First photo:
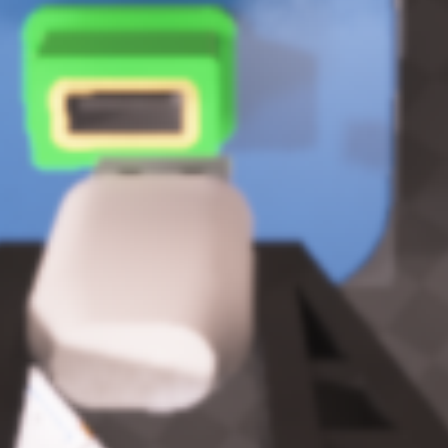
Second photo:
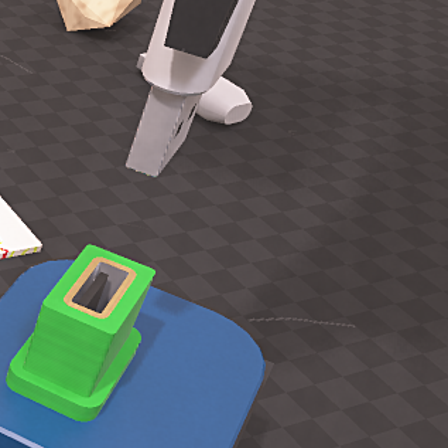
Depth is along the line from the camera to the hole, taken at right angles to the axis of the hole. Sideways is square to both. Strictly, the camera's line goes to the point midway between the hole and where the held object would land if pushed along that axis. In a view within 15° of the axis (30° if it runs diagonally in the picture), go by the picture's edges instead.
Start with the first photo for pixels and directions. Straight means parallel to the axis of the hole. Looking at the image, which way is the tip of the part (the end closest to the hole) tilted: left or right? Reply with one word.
right
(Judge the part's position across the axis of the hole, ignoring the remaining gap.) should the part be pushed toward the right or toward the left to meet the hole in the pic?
toward the left
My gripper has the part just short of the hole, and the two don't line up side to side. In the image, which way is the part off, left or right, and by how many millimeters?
Right, 4.5 mm
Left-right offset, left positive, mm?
-4.5 mm
